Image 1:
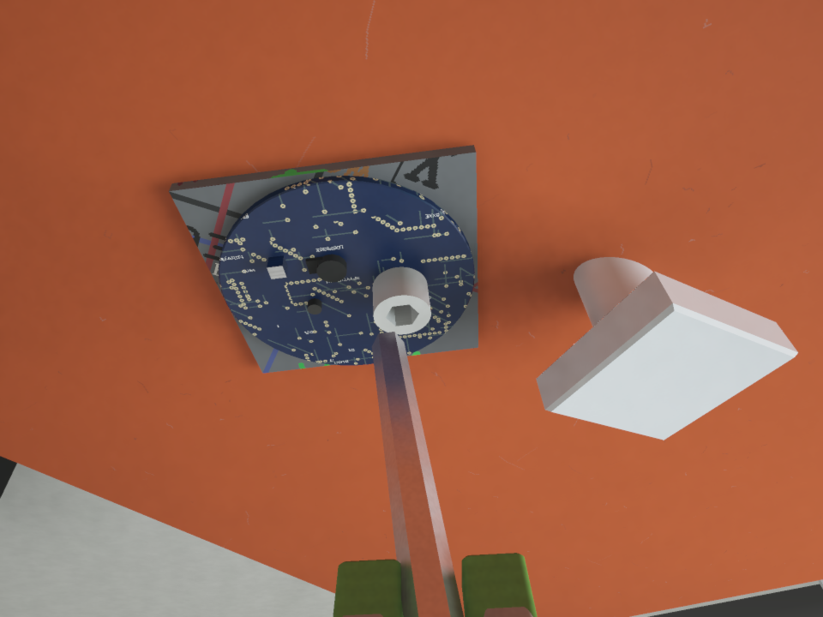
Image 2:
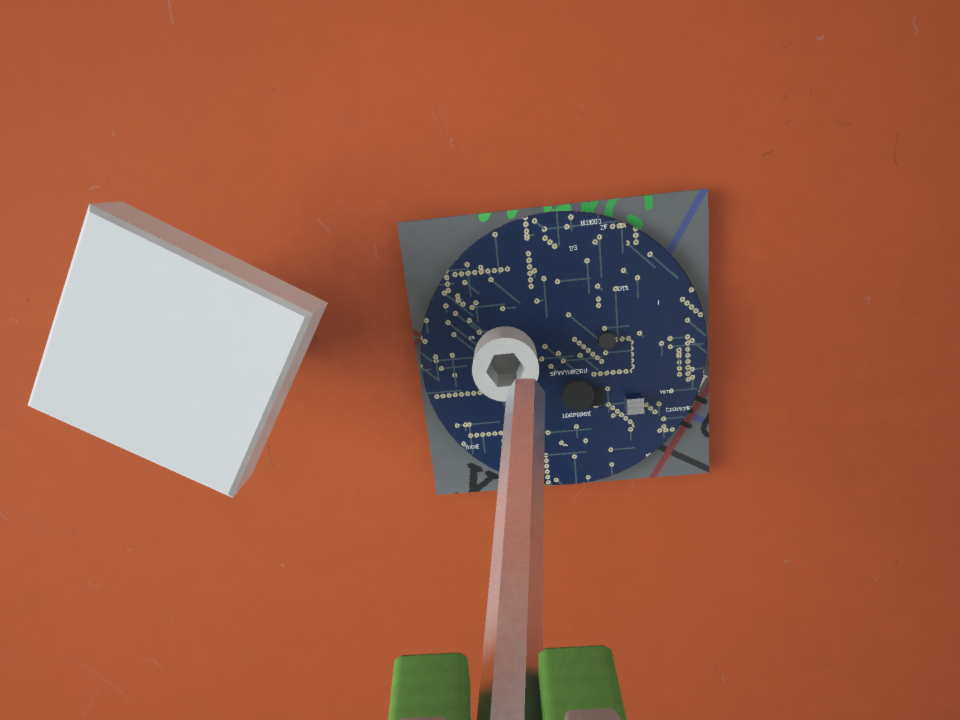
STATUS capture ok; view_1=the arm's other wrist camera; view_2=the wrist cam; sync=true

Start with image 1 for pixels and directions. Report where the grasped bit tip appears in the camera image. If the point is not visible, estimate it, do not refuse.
(387, 343)
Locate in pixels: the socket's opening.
(402, 315)
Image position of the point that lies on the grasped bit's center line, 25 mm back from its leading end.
(398, 408)
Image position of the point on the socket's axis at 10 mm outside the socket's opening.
(404, 345)
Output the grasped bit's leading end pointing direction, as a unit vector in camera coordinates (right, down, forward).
[-0.13, -0.47, 0.87]
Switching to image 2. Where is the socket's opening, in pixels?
(505, 370)
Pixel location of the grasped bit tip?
(525, 390)
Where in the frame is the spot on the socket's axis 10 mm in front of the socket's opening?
(505, 384)
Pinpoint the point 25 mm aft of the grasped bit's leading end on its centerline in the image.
(521, 476)
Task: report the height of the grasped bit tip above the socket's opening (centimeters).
1.02
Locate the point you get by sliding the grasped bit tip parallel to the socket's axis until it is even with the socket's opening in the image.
(524, 375)
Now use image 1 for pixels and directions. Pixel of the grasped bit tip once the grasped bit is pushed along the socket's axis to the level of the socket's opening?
(386, 313)
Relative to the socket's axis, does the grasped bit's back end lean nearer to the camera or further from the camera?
Nearer
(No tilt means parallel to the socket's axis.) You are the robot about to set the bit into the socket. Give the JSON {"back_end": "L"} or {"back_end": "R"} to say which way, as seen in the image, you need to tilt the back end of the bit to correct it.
{"back_end": "L"}
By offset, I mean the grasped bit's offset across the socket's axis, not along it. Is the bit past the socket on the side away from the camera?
No
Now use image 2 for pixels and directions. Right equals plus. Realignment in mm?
-4.1 mm
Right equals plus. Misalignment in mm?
4.1 mm
